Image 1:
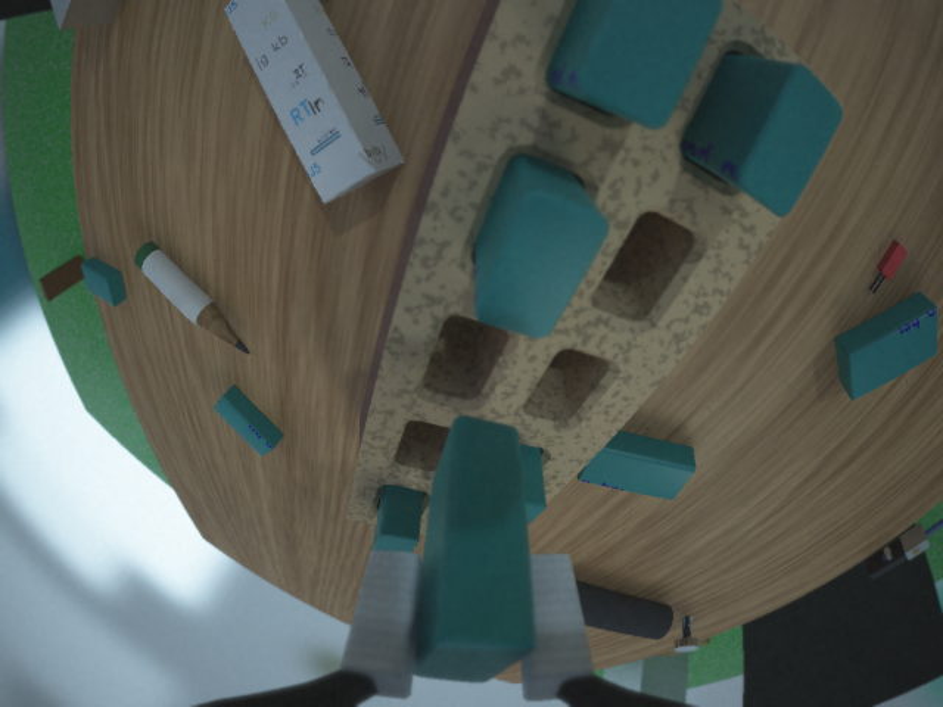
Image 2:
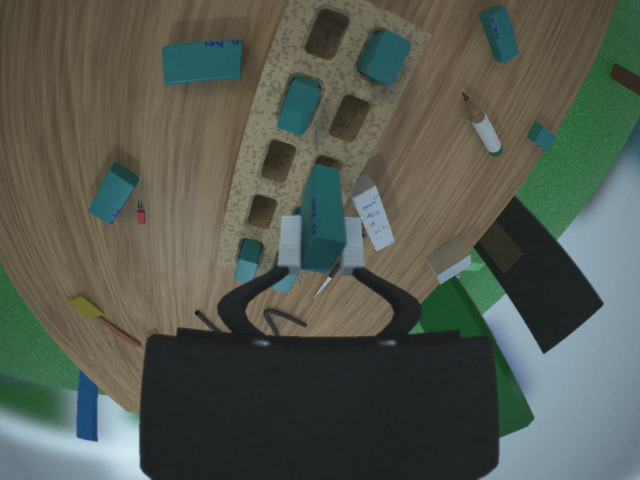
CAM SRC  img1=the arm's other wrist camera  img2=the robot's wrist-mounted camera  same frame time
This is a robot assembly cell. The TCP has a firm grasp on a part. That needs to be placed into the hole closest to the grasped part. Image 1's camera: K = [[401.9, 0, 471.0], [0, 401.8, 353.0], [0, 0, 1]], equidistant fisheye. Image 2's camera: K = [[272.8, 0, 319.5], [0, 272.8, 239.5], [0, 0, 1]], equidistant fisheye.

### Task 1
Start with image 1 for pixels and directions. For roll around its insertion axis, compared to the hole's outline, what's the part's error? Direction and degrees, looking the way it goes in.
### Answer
Counterclockwise 3°
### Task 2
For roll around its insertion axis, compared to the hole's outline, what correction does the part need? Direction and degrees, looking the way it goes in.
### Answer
Clockwise 3°
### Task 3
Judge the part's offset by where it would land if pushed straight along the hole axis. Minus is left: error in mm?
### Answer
2.8 mm
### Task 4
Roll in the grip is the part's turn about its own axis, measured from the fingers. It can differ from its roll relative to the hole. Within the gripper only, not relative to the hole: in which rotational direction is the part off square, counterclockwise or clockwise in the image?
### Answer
Clockwise
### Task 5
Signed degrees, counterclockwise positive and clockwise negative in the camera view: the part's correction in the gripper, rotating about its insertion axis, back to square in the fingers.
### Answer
15°
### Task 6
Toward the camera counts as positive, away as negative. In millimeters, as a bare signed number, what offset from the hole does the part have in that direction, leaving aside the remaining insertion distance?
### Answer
-7.3
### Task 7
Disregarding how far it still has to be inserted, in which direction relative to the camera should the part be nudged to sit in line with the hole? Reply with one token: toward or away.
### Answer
toward
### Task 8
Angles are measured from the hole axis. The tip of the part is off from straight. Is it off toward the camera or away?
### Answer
away
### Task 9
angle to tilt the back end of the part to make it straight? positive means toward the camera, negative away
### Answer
-10°
